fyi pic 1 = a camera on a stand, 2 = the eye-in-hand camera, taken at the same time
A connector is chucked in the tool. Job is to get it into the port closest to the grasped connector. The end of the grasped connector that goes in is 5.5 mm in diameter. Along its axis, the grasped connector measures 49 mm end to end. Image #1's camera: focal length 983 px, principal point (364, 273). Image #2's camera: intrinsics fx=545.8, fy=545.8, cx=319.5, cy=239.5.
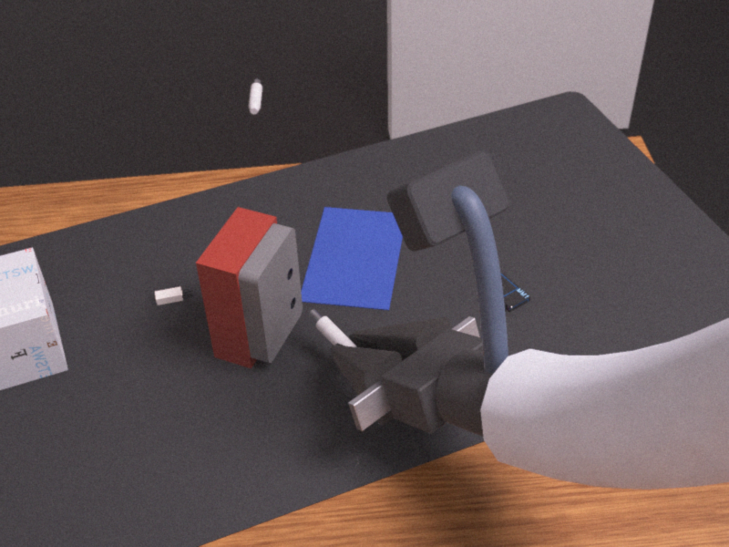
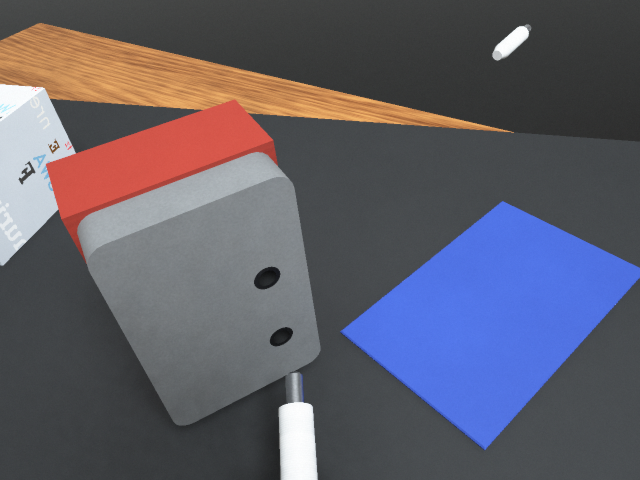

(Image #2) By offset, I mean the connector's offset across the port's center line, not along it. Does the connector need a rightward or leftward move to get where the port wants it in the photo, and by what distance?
Rightward, 2.8 mm
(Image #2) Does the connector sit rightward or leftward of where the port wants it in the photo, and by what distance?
Leftward, 2.8 mm
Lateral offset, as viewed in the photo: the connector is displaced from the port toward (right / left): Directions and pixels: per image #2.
Left
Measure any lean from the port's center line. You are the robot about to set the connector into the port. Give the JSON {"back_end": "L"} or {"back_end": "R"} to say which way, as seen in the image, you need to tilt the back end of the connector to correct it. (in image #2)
{"back_end": "R"}
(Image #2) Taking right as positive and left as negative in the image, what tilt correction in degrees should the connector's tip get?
-26.5°
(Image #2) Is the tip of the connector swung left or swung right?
It's swung right.
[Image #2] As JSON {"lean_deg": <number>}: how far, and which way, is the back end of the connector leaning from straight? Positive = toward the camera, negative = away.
{"lean_deg": -7.6}
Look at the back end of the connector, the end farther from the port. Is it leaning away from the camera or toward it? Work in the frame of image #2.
Away
